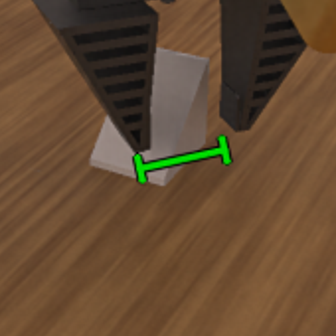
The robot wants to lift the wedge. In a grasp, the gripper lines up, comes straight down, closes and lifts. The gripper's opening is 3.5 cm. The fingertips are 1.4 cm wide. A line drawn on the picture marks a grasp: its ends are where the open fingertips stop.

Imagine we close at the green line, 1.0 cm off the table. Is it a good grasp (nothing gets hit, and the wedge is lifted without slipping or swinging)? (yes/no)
no
